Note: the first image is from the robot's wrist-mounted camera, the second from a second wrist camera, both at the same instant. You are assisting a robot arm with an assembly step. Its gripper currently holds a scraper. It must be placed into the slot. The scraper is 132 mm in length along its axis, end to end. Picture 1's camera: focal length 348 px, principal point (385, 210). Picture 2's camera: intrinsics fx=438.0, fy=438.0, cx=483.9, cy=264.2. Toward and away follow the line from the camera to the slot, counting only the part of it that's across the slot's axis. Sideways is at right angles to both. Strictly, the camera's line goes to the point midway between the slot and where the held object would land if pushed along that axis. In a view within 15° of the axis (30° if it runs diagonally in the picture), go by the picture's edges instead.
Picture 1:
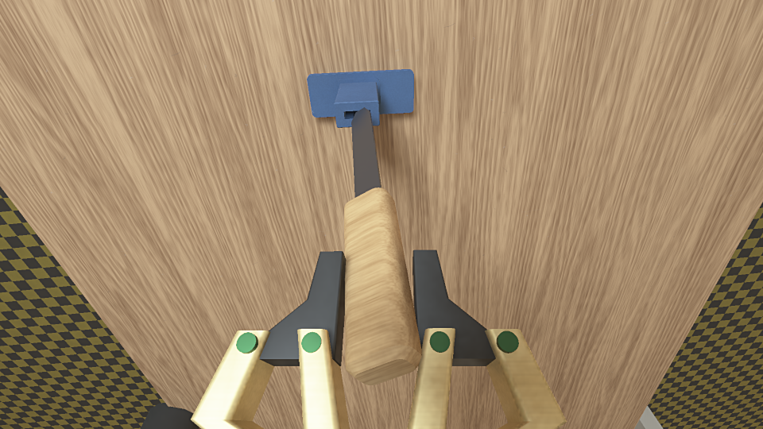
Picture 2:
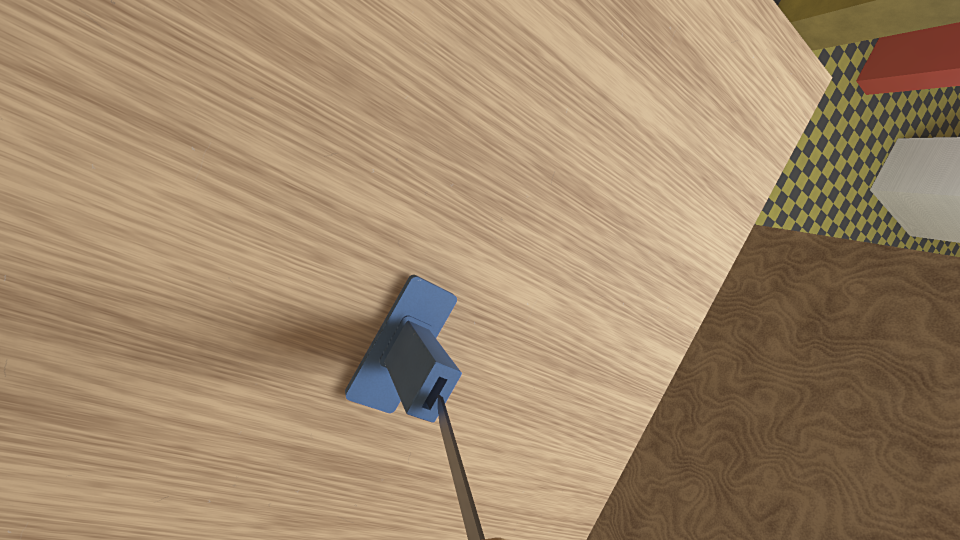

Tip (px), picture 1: (360, 110)
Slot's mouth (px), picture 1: (357, 114)
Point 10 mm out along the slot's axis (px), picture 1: (356, 120)
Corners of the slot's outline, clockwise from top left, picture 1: (343, 111), (370, 110), (370, 117), (344, 119)
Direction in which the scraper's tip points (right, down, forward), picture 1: [-0.09, -0.65, 0.75]
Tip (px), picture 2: (438, 400)
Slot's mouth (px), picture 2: (434, 393)
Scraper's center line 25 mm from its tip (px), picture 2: (448, 438)
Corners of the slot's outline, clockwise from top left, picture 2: (439, 376), (447, 379), (430, 410), (421, 407)
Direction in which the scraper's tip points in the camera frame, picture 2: [-0.23, -0.20, 0.95]
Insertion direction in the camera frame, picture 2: [-0.39, -0.23, 0.89]
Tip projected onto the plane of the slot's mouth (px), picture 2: (437, 399)
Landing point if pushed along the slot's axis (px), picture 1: (360, 109)
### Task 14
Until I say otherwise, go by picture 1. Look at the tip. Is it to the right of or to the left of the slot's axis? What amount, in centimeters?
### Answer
0.1 cm right
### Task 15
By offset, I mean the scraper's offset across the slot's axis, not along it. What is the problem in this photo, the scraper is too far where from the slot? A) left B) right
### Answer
B
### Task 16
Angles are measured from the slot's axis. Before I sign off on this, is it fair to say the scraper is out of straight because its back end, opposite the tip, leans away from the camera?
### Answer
Yes
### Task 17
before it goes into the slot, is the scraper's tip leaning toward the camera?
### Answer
yes
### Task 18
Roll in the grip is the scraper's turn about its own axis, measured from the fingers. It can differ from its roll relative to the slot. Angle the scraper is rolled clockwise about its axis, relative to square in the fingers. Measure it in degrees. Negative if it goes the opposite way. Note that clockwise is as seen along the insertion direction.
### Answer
-28
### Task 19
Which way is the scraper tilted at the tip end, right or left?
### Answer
Left
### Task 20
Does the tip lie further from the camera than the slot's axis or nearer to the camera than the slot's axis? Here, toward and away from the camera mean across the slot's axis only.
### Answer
Nearer
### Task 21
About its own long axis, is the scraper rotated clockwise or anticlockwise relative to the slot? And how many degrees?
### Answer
29° anticlockwise
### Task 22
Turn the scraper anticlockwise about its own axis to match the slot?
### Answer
No
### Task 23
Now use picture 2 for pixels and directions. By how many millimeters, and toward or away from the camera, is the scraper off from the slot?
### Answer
3 mm away from the camera.
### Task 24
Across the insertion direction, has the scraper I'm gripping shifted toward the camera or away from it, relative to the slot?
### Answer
It has shifted away from the camera.
